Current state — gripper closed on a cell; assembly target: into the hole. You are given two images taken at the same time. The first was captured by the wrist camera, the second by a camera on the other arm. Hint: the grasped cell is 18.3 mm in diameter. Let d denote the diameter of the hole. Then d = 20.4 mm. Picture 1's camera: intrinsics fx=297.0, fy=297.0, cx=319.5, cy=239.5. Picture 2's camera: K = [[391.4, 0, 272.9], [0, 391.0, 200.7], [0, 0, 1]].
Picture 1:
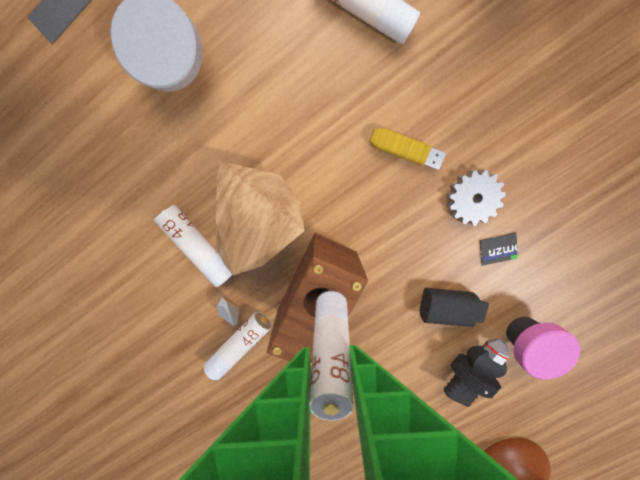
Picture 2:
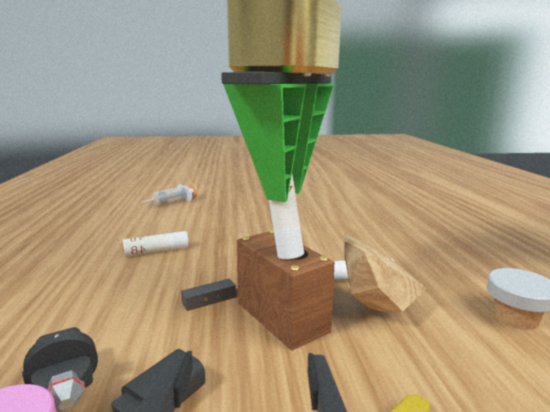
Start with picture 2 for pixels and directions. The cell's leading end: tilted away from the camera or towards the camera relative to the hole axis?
towards

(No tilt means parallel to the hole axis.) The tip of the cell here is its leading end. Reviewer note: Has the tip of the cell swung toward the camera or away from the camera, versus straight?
The tip has swung 8° toward the camera.

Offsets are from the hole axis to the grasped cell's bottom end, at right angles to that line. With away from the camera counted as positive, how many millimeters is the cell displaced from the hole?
-6.4 mm

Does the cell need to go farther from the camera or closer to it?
Farther from the camera, by 6.4 mm.
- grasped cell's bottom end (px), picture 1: [331, 303]
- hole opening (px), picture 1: [320, 303]
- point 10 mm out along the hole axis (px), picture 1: [320, 311]
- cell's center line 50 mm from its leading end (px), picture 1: [331, 375]
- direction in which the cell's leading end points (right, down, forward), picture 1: [0.04, -0.47, 0.88]
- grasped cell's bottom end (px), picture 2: [290, 254]
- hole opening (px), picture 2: [294, 253]
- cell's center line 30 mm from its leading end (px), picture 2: [284, 213]
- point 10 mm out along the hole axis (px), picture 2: [294, 240]
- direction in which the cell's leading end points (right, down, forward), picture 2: [0.15, 0.98, 0.15]
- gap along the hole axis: 1.9 mm
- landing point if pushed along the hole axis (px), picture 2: [290, 257]
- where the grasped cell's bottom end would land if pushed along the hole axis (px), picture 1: [331, 301]
